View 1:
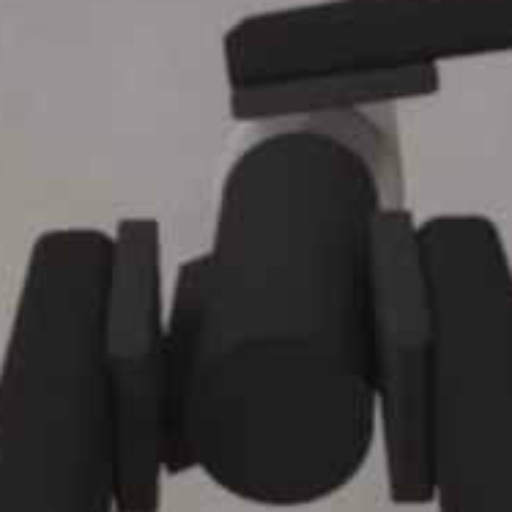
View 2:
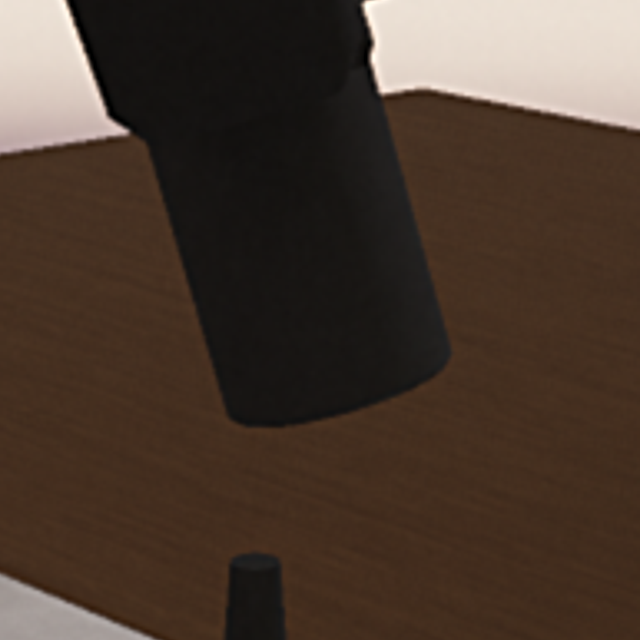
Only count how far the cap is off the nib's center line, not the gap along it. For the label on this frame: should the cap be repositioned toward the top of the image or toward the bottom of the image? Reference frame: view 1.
Bottom
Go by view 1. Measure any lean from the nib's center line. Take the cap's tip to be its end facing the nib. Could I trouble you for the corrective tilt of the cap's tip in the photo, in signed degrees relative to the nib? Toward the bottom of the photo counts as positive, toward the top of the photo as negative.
+16°
